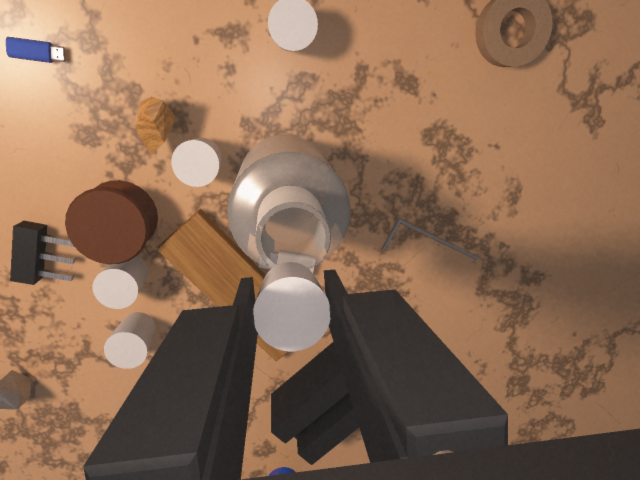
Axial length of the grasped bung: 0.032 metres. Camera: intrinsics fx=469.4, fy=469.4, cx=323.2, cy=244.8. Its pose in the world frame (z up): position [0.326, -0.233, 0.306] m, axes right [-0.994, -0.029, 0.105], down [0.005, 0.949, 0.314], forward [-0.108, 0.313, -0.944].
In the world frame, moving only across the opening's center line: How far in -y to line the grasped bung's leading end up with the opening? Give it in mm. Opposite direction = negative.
20.4
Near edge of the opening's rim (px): [290, 207]
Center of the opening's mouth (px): [293, 238]

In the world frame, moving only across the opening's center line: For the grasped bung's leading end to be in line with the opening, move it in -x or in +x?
-x

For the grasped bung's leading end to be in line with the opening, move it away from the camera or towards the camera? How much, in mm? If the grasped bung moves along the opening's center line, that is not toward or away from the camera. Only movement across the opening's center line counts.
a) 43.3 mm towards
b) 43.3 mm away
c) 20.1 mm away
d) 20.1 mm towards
d
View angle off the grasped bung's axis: 16°
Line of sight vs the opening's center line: 18°
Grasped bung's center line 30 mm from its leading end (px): [292, 313]
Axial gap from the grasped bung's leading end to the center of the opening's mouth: 3.5 mm

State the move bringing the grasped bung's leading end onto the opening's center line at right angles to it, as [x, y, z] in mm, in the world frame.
[-1.4, -20.4, 0.0]
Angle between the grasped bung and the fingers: 0°
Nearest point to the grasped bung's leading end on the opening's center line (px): [293, 241]

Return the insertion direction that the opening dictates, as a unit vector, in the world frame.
[0.00, 0.00, -1.00]

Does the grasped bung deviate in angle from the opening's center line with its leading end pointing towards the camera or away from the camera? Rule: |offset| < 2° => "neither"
Away

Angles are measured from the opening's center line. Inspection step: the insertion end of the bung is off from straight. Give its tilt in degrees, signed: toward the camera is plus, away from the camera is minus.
-8°
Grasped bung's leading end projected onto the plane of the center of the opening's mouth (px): [289, 286]
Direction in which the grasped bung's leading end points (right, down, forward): [-0.09, -0.18, 0.98]
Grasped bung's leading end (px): [289, 289]
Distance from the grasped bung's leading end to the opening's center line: 20.5 mm
